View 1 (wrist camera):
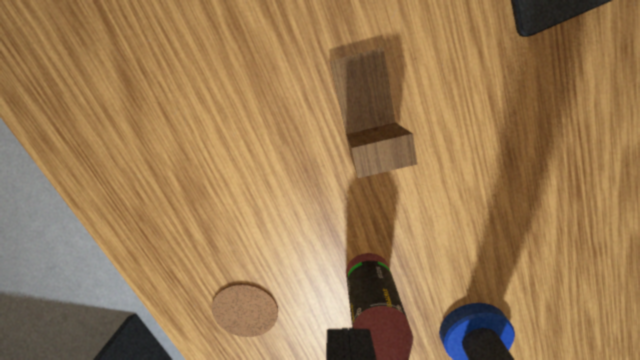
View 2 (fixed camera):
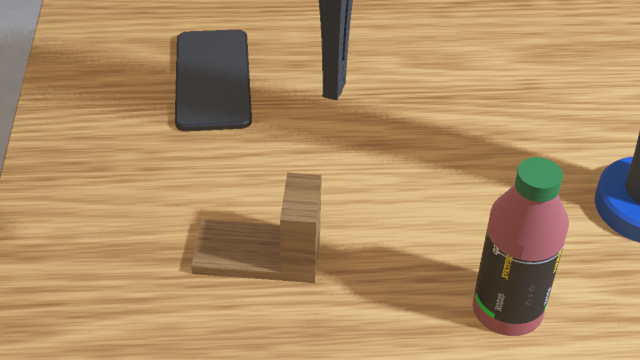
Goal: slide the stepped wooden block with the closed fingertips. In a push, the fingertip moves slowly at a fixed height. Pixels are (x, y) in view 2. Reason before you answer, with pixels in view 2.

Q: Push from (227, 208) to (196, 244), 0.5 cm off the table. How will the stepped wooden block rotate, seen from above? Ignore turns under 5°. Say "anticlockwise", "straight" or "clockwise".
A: Center of mass: (284, 234)
Looking along the push, its line passes 6.6 cm right of the center of mass.
Pushing on the right turns it counterclockwise.
Answer: anticlockwise
